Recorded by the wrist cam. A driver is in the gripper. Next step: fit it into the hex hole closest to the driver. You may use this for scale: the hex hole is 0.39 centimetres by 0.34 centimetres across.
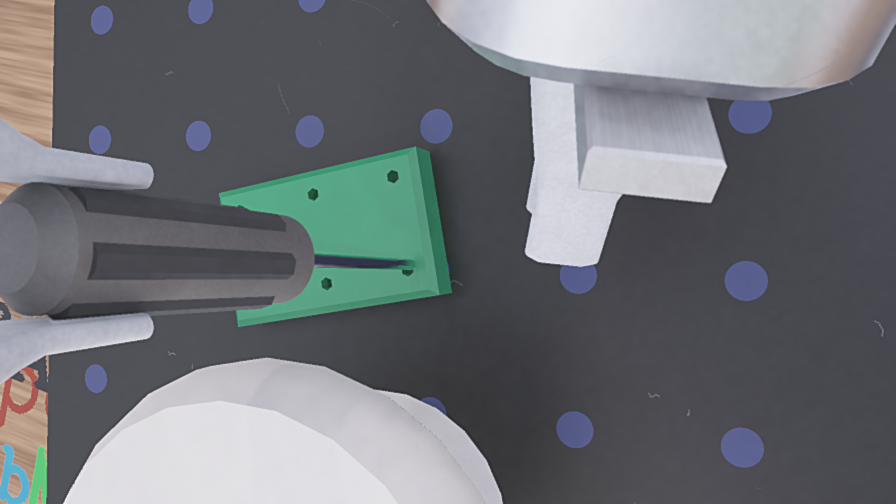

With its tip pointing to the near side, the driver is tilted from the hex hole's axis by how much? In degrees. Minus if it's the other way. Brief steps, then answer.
If it were straight, the driver would be seen about 22° from end-on
It's seen about 27° from end-on
Its rear end leans 27 - 22 = 5° to the far side, so its tip points to the near side
=> +5

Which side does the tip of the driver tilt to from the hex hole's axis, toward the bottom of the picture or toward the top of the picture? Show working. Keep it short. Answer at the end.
Tip at (411, 264)
50 mm back along its center line: (300, 259)
If it were straight, that would be at (317, 269)
The difference has a component of 10.5 px toward the top of the picture
At about 4.87 px/mm, that's 10.5 / 4.87 = 2.2 mm
Its rear end leans asin(2.2 / 50) = 3° that way, so its tip points toward the bottom of the picture
=> Down

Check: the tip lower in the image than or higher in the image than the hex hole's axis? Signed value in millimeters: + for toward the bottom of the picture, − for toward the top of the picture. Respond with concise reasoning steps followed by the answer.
Tip at (411, 264), hex hole at (407, 269)
Gap along the axis ≈ 1.2 mm
Pushed straight in, it lands at (412, 264)
Its miss has a component of 5.0 px toward the top of the picture
Scale that way ≈ 3.62 px/mm
Offset = 5.0 / 3.62 = 1.4 mm
=> -1.4

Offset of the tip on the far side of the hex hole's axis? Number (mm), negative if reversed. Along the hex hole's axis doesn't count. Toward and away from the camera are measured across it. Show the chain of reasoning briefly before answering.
Tip at (411, 264), hex hole at (407, 269)
Gap along the axis ≈ 1.2 mm
Pushed straight in, it lands at (412, 264)
Its miss has a component of 5.8 px to the near side
Scale that way ≈ 3.35 px/mm
Offset = 5.8 / 3.35 = 1.7 mm
=> -1.7

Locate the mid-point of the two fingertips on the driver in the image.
(123, 251)

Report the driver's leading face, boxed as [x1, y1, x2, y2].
[406, 259, 415, 269]

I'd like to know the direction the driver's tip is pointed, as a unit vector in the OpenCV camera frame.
[0.40, 0.04, 0.92]
